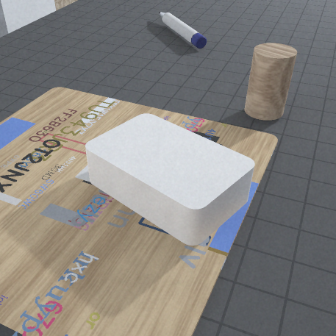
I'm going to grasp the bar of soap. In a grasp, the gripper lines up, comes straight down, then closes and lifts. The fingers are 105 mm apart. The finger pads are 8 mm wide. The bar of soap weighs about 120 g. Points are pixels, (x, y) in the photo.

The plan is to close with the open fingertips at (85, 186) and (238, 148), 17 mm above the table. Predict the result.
It's held firmly, and lifts cleanly.
